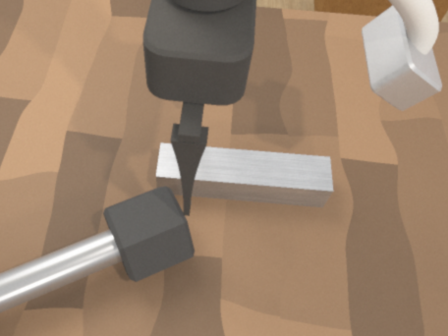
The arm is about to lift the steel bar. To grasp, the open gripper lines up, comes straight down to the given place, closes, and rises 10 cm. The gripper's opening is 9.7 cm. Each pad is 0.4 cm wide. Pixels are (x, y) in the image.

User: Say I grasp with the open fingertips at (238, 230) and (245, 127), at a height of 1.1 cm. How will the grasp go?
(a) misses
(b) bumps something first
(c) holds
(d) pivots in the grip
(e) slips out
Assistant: c
